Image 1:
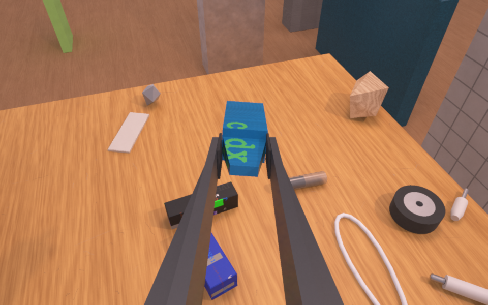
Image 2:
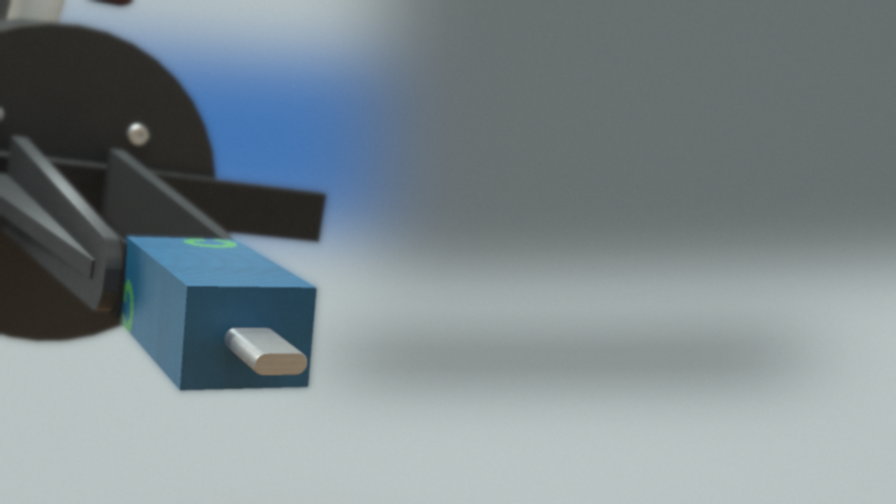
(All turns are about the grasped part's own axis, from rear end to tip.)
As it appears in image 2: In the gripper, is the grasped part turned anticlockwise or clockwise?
anticlockwise
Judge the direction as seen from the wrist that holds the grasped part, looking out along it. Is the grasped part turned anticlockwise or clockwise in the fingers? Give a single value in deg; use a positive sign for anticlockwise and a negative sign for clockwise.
-4
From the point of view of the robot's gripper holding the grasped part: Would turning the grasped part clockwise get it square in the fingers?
no
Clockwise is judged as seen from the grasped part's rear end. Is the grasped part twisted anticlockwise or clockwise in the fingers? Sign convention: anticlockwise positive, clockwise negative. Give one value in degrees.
-4
